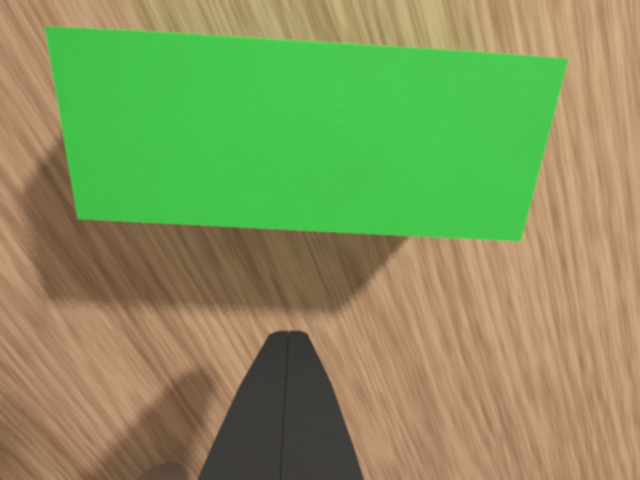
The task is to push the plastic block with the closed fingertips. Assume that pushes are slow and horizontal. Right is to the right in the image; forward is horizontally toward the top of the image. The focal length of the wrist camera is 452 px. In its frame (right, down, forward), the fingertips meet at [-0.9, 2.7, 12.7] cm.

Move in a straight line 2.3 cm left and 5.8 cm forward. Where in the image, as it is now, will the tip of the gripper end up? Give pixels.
[183, 128]

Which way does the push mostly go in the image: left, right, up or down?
up

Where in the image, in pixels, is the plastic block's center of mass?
[308, 124]

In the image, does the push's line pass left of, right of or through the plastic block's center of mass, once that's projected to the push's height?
Left of it

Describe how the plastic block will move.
It slides, and turns clockwise by about 25° (seen from above).

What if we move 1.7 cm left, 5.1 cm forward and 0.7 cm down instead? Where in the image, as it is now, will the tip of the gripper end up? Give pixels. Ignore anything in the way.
[215, 151]

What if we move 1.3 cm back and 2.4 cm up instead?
[285, 438]

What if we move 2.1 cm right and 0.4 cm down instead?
[362, 328]

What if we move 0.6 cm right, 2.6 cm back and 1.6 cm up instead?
[311, 451]

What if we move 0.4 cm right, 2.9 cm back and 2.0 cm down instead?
[306, 371]
